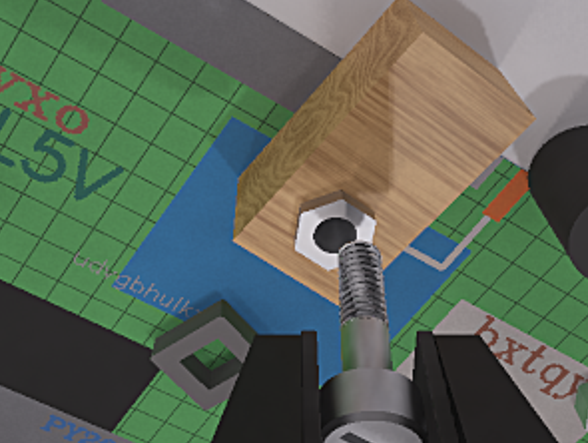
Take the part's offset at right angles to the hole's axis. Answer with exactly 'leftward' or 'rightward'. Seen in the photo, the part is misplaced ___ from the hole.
rightward
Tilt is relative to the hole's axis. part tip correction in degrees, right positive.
-5
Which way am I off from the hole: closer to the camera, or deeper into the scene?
Closer to the camera.
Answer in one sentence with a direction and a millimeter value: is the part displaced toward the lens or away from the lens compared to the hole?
It is displaced 0.7 mm toward the lens.
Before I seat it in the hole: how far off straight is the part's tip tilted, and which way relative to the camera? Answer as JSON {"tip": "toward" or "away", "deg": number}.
{"tip": "toward", "deg": 8}
